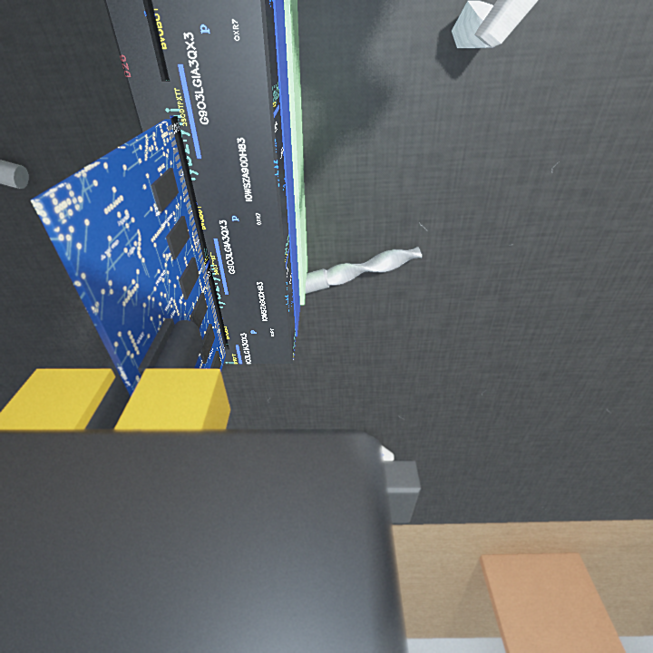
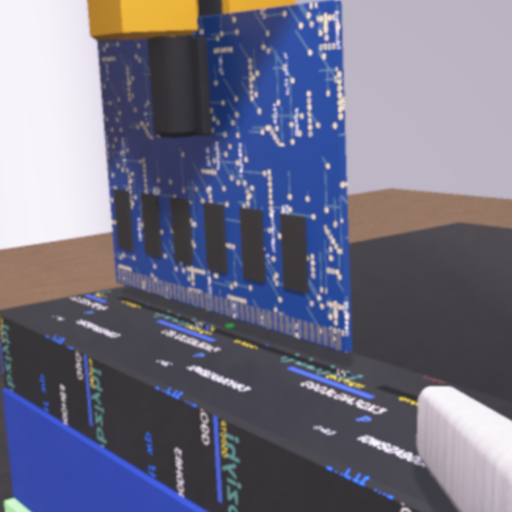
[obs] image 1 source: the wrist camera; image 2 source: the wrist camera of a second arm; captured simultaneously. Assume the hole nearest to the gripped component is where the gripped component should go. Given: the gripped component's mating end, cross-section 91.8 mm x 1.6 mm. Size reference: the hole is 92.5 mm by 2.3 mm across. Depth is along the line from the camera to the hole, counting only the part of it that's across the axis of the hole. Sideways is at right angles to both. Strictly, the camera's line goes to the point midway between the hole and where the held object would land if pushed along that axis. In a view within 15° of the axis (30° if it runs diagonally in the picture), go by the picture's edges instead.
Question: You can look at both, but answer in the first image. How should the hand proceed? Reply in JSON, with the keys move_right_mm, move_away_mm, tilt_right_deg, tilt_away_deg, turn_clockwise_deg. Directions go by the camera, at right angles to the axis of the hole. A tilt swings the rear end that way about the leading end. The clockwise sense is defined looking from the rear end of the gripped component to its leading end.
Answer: {"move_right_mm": 0.3, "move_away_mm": 0.0, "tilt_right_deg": 0, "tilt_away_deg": 0, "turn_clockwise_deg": 0}

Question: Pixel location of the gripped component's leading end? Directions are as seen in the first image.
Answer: (202, 262)

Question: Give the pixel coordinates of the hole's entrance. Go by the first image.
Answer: (205, 257)

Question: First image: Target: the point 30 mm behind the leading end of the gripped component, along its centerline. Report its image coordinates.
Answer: (176, 312)

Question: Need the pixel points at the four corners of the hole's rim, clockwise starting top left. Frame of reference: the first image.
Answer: (171, 121), (179, 121), (228, 346), (223, 346)

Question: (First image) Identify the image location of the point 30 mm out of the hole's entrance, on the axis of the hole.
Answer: (181, 304)

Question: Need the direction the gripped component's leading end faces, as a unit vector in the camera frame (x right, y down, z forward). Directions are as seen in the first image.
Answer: [0.00, -0.63, 0.77]

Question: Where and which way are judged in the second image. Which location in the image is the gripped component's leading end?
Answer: (215, 311)

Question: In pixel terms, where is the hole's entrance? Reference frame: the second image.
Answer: (214, 330)

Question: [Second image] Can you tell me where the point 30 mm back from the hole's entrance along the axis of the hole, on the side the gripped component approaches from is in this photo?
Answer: (207, 194)

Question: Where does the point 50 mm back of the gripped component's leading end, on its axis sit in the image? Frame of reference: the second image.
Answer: (201, 78)

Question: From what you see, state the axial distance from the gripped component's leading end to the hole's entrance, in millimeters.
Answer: 4.2 mm

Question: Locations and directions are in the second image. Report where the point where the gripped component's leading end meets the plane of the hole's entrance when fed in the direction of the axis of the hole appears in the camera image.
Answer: (216, 330)

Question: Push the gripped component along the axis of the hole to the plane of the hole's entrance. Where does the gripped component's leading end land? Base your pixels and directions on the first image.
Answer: (205, 256)

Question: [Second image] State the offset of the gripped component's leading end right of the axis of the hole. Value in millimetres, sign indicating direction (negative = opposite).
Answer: +0.3
